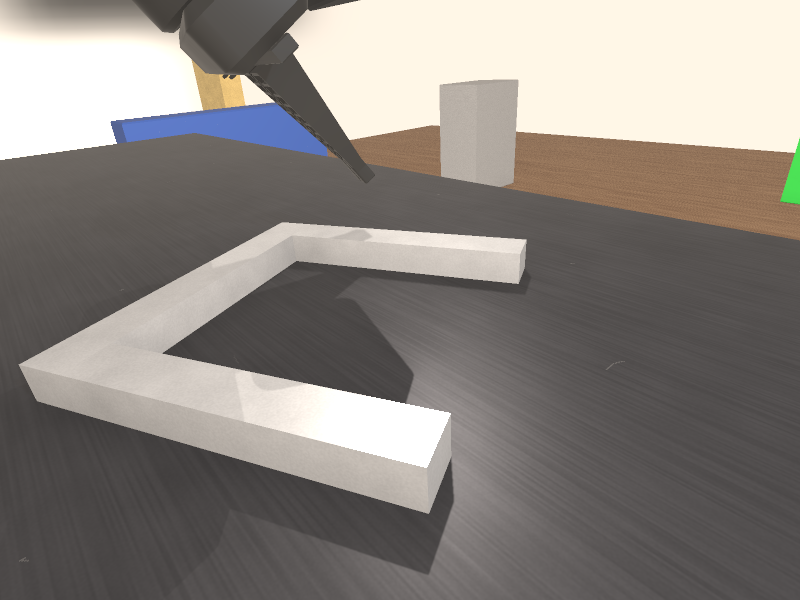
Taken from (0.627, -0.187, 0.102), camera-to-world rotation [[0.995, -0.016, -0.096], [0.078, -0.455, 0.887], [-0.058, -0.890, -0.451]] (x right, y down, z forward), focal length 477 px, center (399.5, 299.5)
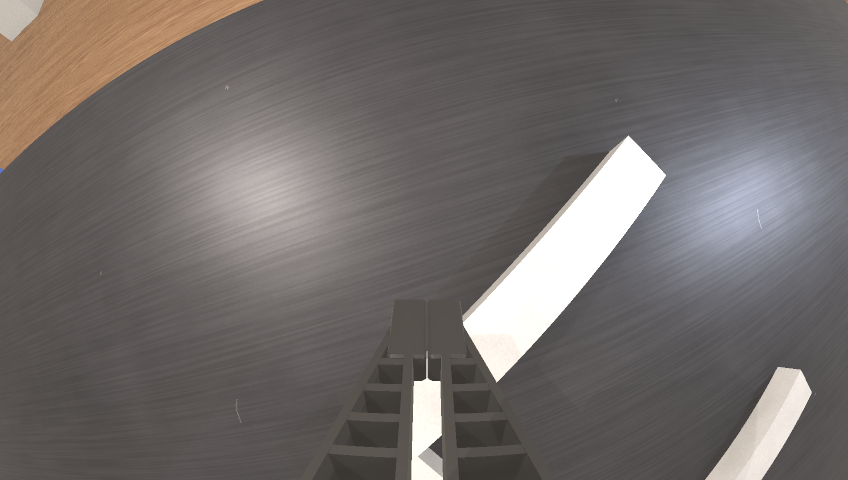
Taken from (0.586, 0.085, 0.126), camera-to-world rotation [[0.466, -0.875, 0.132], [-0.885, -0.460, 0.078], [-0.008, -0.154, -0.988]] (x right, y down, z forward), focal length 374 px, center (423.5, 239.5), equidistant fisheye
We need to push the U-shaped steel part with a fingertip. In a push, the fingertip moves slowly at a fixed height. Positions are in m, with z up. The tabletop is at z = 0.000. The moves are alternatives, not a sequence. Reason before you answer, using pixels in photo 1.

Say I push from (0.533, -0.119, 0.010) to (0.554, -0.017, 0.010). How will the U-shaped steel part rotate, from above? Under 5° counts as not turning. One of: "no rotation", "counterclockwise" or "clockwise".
Center of mass: (288, 301)
Path: (44, 523) to (270, 312)
The line of the push goes through the center of mass.
That leaves almost no lever to turn it.
Answer: no rotation

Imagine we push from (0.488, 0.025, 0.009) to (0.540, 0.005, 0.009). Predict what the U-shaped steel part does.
Center of mass: (288, 301)
Path: (171, 276) to (257, 291)
Looking along the push, its line passes 0.001 m left of the center of mass.
That leaves almost no lever to turn it.
Answer: It slides along with almost no turn.
